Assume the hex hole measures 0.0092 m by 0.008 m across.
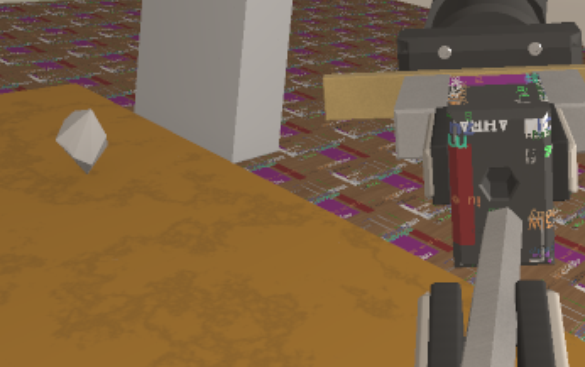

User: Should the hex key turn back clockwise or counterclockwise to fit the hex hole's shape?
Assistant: clockwise
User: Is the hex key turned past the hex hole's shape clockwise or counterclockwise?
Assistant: counterclockwise
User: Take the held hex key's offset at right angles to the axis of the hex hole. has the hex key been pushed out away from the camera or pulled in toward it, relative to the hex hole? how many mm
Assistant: pulled in toward the camera, 2.3 mm
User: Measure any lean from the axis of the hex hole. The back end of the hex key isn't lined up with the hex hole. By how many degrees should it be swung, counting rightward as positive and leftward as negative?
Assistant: +5.3°
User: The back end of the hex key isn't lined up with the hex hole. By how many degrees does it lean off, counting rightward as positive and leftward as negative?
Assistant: -5.3°
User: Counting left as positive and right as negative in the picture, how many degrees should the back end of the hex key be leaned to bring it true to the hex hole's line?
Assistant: -5.3°
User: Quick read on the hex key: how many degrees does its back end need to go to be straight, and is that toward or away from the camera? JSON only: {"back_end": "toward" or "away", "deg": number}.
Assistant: {"back_end": "away", "deg": 2.9}
